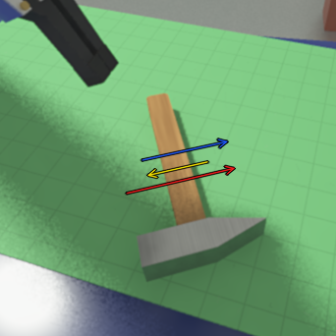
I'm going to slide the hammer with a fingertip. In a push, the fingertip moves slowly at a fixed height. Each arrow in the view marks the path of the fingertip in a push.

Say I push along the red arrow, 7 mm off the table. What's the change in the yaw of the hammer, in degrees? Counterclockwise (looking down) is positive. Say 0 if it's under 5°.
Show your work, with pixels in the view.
The push goes from (126, 193) to (233, 168).
In the view, it goes mostly right.
The center of mass is at (190, 235).
The push's line passes above the center of mass.
Pushing right, above the center of mass, turns it clockwise.
Answer: -48
